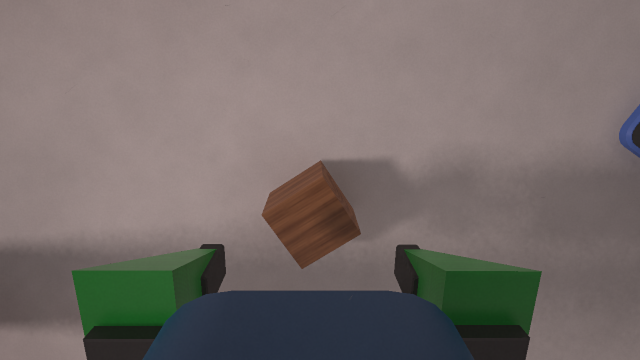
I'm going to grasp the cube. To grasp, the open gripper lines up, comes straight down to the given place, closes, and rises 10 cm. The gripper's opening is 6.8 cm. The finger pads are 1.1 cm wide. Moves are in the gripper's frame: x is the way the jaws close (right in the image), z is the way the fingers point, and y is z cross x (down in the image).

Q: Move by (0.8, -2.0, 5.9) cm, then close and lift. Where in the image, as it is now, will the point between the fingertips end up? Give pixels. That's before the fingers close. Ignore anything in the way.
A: (325, 173)

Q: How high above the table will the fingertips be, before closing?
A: 1.8 cm

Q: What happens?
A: It slips out as the fingers close.

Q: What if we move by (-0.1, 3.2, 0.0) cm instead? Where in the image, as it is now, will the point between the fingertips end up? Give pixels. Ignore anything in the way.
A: (307, 327)

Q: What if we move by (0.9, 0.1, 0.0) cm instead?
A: (331, 262)

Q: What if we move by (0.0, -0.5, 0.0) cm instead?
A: (310, 248)
